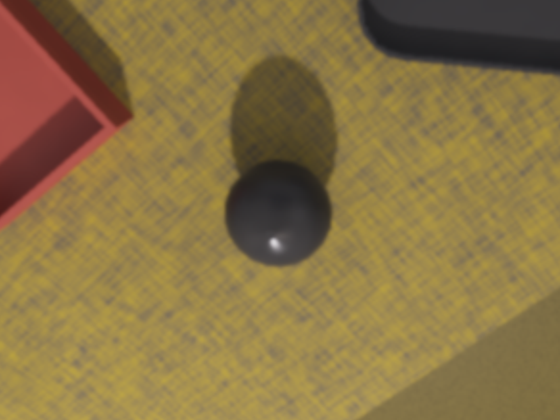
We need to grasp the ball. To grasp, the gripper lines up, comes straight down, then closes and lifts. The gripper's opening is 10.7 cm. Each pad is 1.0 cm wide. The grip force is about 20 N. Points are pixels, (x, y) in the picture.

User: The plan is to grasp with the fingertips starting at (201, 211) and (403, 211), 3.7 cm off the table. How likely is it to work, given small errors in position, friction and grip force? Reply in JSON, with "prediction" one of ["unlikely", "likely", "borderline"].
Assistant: {"prediction": "likely"}
